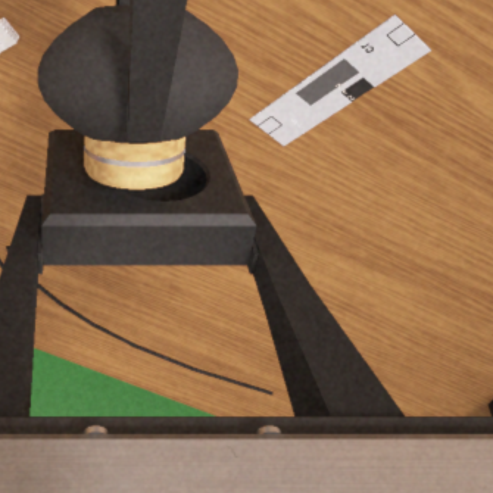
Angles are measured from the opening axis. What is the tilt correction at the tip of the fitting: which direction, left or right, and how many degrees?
Left, 2°
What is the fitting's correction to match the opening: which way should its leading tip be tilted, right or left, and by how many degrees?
Left, 2 degrees
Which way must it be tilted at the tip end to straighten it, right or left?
left
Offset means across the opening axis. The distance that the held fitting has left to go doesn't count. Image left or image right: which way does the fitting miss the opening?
Image left
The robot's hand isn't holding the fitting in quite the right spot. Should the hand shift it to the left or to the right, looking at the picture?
It should shift it to the right.
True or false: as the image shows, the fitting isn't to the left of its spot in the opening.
False
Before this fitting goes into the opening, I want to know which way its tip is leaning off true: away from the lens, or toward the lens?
Toward the lens
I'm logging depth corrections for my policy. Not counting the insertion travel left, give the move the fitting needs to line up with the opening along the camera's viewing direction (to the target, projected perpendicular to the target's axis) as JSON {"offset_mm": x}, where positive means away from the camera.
{"offset_mm": 5.4}
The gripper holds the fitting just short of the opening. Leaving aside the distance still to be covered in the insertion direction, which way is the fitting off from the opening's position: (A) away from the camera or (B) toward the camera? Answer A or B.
B
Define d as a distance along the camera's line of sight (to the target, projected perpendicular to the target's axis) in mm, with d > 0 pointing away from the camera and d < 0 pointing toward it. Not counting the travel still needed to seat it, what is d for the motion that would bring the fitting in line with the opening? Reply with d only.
5.4
